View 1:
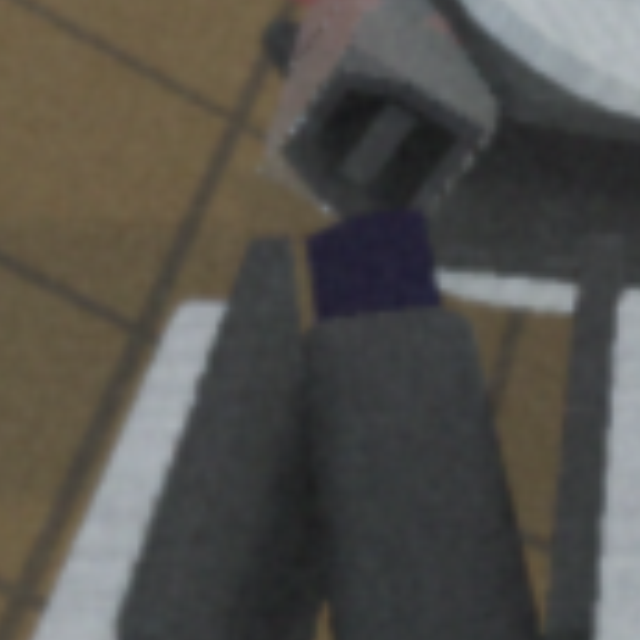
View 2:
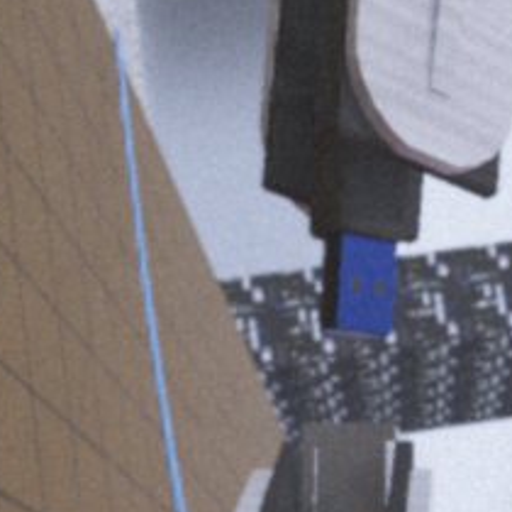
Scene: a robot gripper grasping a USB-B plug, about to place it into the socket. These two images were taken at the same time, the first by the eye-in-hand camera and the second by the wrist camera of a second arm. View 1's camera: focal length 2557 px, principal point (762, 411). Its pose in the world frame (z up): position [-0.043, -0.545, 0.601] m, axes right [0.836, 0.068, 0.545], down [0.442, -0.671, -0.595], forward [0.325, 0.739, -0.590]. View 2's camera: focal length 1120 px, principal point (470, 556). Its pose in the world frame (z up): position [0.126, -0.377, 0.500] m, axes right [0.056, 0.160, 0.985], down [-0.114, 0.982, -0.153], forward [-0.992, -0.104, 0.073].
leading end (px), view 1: (367, 265)
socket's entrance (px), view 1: (376, 151)
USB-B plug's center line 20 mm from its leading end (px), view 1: (403, 464)
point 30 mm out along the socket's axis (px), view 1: (320, 408)
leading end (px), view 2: (350, 334)
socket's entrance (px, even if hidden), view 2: (353, 432)
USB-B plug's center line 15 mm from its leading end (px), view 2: (357, 216)
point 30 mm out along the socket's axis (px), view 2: (356, 209)
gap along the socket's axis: 12.7 mm
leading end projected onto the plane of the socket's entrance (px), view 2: (349, 430)
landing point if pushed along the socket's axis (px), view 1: (388, 166)

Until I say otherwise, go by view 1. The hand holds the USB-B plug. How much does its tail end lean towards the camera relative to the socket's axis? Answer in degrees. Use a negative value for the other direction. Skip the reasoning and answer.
-0.2

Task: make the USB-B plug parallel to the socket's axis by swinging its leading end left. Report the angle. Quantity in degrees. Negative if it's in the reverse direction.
-11.9

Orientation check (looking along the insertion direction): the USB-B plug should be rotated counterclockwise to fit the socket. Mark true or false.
False

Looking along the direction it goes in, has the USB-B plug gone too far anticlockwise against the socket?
Yes

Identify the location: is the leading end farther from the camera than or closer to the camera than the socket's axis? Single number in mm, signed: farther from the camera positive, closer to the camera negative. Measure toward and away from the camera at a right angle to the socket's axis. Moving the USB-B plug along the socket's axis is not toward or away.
0.9

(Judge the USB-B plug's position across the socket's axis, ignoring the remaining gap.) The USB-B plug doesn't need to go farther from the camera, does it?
No, it doesn't.

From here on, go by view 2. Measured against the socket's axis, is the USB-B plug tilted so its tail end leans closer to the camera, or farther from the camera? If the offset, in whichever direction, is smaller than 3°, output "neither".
closer

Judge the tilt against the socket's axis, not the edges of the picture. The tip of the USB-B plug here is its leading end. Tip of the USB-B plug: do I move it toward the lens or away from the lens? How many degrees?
Toward the lens, 11.5°
